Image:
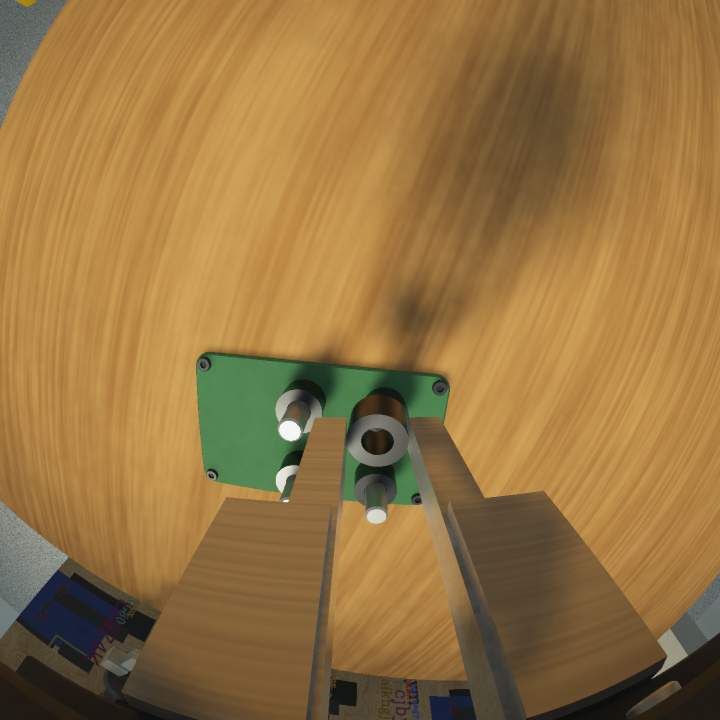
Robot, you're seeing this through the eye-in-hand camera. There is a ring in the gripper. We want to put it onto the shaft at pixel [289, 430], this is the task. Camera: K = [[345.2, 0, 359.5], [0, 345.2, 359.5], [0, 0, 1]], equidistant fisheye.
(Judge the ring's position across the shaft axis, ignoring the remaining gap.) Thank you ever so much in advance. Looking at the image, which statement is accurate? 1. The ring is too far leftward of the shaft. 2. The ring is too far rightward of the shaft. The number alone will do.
2
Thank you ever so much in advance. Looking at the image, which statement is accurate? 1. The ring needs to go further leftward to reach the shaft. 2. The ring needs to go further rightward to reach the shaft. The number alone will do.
1
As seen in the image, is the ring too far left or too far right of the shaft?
Too far right
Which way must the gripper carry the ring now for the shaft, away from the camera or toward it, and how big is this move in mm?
Away from the camera, 12 mm.
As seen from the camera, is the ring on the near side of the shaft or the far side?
near
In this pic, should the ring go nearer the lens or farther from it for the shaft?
Farther
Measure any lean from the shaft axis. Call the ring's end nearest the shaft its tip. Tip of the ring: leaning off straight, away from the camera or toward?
Toward
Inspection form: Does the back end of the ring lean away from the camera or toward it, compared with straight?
The back end leans 6° away from the camera.
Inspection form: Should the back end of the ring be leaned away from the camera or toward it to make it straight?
The back end should be leaned 6° toward the camera.
